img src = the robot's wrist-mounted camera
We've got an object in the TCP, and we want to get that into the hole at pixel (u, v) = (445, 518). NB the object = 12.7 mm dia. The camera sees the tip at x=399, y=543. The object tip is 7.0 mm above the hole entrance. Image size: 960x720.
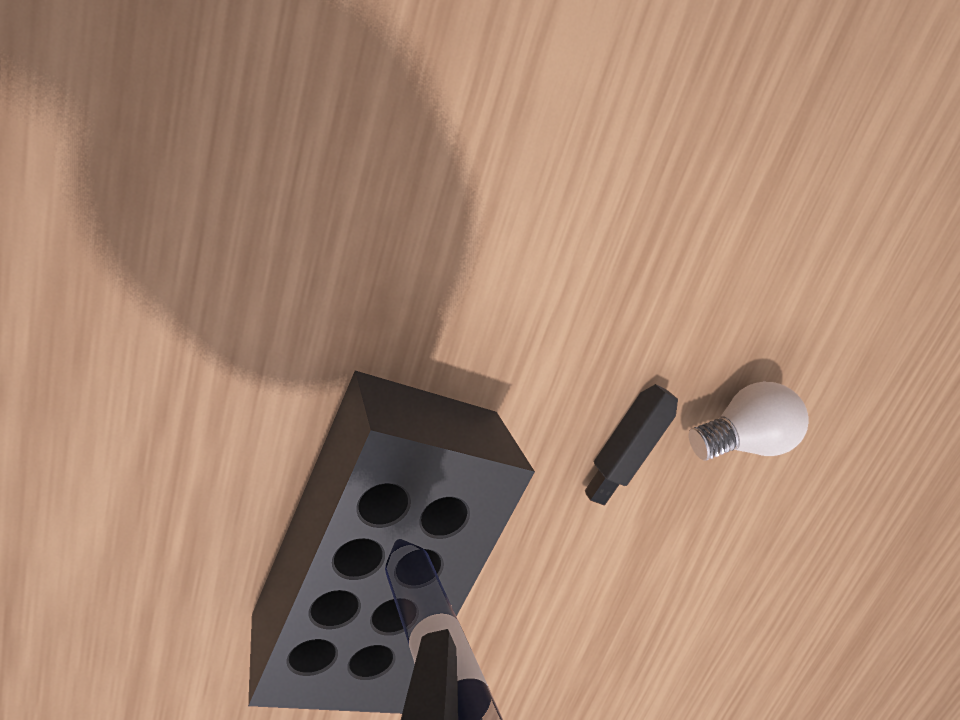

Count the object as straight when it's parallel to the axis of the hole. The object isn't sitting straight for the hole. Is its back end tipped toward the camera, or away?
Toward

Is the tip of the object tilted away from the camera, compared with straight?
Yes

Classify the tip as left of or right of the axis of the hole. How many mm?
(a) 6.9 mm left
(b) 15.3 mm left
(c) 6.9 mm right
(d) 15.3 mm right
b

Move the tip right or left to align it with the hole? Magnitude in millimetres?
Right, 15.3 mm

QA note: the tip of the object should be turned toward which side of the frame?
Right

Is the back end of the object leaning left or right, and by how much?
Right, 4.2°
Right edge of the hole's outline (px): x=467, y=509
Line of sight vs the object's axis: 33.7°
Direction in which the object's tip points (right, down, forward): [-0.32, -0.26, 0.91]
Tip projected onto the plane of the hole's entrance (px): x=395, y=528
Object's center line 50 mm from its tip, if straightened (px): x=438, y=691
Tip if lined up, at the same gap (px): x=450, y=532
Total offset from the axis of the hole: 15.6 mm
